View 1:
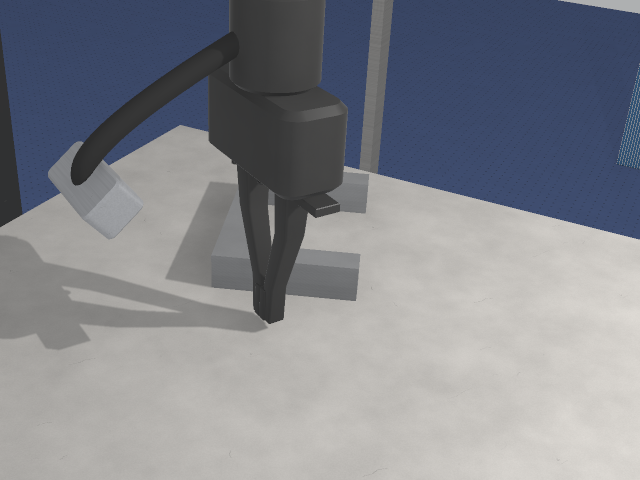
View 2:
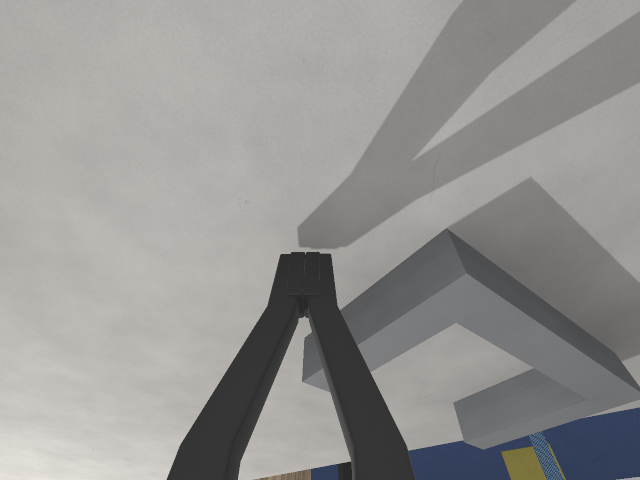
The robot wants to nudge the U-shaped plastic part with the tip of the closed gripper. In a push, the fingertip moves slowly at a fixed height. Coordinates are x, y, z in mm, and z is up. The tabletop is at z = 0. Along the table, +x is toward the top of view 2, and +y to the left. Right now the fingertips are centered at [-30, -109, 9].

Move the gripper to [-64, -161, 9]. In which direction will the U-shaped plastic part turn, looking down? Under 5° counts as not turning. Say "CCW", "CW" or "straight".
straight

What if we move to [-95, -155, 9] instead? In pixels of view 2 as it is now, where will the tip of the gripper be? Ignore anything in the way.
[389, 344]
